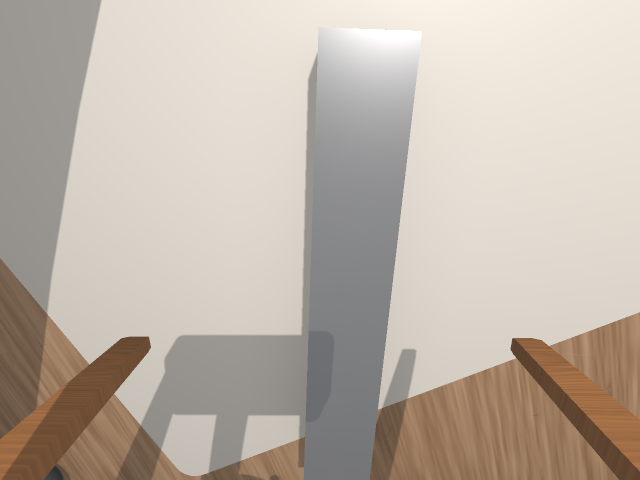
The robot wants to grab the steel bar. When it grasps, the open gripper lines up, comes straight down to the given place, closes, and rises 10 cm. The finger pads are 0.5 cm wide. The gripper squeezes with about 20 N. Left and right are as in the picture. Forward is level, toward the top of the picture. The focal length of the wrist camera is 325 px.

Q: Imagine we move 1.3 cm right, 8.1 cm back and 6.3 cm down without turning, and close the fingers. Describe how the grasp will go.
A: It swings in the fingers, since they grip too far from its center of mass.
